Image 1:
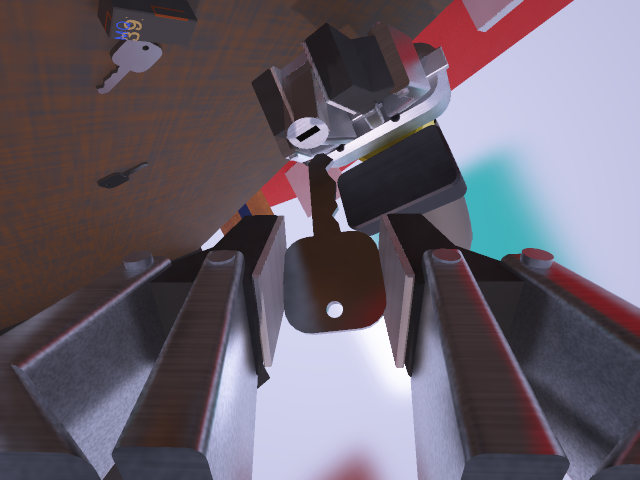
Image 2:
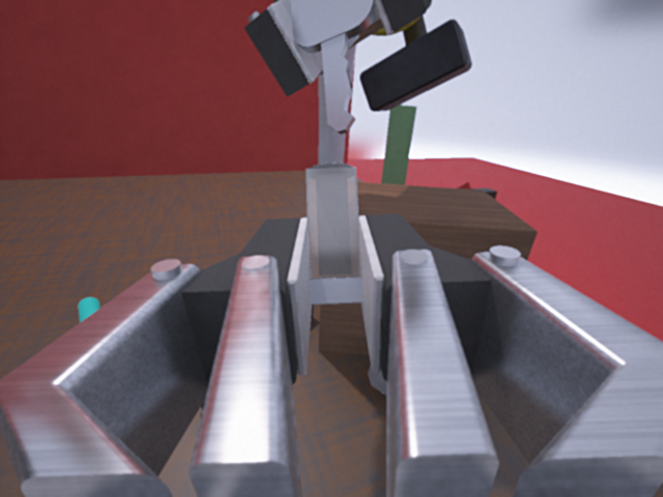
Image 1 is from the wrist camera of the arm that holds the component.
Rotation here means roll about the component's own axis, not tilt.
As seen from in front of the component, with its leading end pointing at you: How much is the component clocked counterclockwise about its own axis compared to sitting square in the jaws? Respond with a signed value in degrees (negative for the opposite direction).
-8
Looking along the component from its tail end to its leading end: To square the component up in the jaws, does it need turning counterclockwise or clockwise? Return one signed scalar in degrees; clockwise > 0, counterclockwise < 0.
8
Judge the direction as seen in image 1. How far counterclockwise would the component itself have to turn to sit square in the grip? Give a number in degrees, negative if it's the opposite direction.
-8
